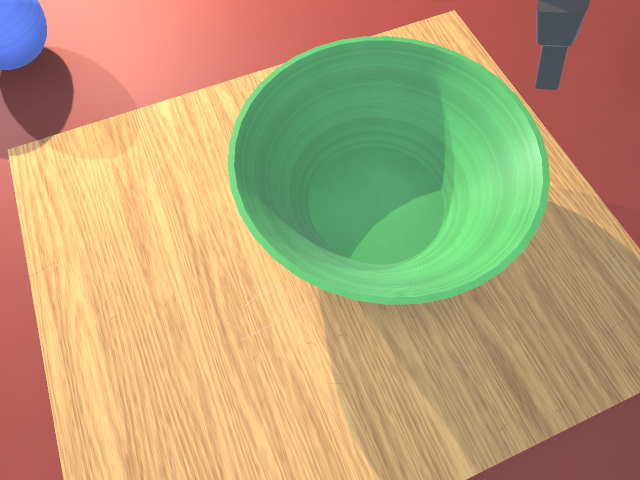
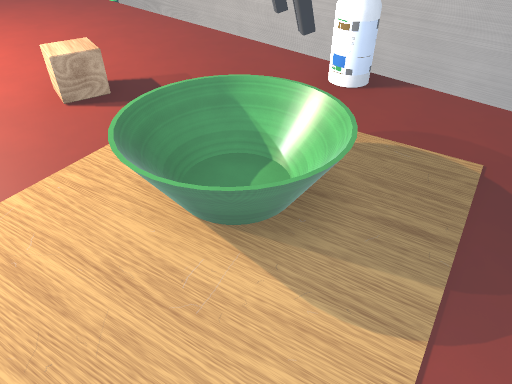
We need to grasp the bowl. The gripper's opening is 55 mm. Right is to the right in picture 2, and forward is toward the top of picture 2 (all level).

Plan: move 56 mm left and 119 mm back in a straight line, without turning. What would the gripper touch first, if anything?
Nothing
